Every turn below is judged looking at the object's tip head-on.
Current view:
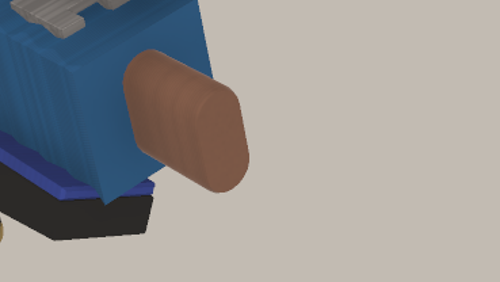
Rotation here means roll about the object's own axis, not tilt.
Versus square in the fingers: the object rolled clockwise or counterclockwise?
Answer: Counterclockwise
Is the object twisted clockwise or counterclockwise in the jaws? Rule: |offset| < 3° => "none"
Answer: Counterclockwise
